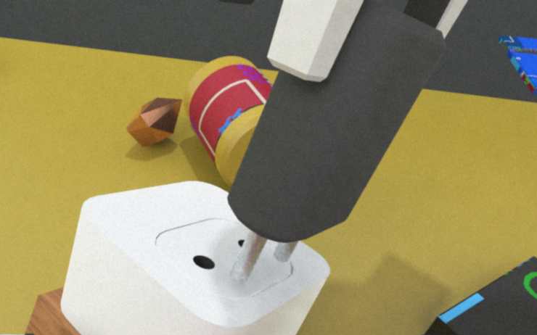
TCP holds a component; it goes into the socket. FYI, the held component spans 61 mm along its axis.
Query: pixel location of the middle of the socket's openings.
(227, 253)
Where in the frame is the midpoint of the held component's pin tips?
(260, 268)
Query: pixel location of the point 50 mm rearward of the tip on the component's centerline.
(359, 69)
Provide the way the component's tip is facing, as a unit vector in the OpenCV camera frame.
[-0.31, 0.82, 0.48]
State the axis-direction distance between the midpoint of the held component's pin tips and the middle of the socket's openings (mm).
2.4 mm
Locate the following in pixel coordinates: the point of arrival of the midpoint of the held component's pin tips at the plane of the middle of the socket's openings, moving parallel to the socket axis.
(256, 275)
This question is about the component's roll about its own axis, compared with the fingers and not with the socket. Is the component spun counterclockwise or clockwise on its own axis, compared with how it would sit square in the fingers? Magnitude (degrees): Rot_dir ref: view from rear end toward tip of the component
0 degrees
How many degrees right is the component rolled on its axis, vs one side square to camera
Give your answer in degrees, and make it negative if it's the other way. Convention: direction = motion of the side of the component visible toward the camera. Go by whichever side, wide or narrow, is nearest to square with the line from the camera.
-21
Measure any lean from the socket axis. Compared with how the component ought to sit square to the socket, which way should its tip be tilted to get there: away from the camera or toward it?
Toward it
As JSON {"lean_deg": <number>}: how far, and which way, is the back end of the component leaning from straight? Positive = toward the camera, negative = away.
{"lean_deg": 2}
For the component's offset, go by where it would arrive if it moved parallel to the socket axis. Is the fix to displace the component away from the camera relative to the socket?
Yes
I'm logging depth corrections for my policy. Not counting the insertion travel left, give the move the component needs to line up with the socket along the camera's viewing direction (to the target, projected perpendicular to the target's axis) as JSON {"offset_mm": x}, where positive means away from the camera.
{"offset_mm": 4.1}
